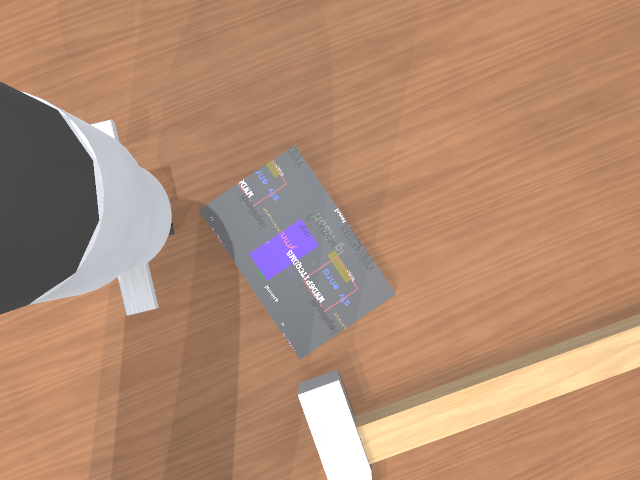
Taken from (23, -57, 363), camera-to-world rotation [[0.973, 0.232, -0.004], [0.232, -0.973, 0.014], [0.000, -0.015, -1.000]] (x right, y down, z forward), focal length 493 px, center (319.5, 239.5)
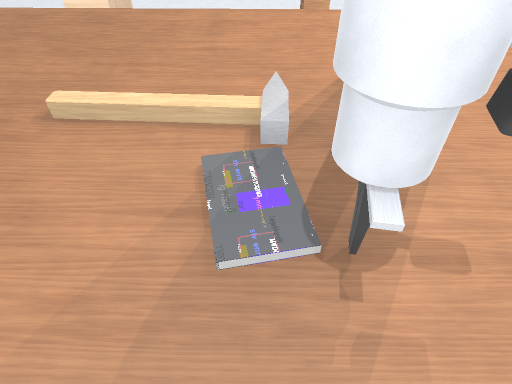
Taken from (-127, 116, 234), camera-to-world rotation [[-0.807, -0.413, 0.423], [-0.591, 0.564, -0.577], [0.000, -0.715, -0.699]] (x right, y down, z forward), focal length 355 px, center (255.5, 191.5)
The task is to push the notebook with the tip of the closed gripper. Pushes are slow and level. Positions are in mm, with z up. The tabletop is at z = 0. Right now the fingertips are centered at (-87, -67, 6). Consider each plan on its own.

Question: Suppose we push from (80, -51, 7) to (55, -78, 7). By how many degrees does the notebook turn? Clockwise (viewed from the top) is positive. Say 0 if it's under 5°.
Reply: 13

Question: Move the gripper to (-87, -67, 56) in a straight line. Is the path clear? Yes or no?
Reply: Yes

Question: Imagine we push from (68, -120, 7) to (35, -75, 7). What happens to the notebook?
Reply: It slides, and turns counterclockwise by about 10° (seen from above).

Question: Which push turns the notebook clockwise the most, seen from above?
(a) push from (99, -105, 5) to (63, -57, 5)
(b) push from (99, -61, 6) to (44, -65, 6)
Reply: (b)
